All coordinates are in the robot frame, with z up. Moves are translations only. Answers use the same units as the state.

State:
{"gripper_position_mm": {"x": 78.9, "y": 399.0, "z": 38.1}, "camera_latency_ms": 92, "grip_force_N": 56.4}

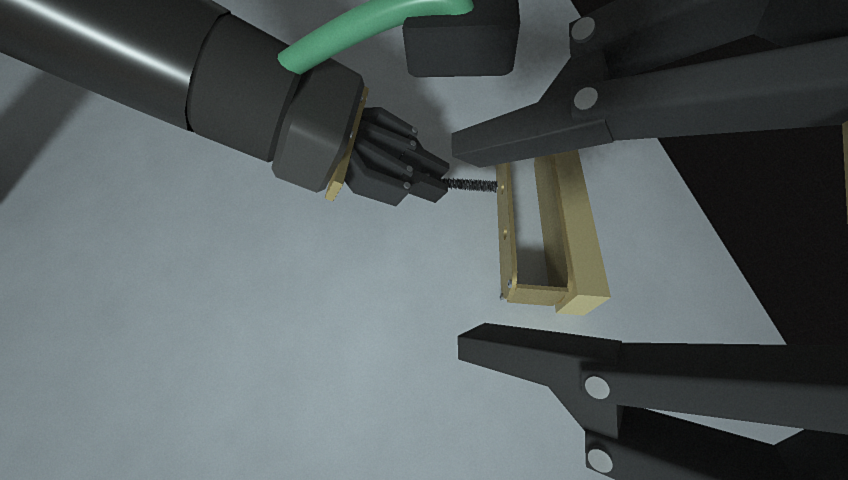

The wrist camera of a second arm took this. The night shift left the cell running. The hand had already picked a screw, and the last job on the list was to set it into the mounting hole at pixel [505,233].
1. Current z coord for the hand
38.1 mm
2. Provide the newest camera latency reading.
92 ms
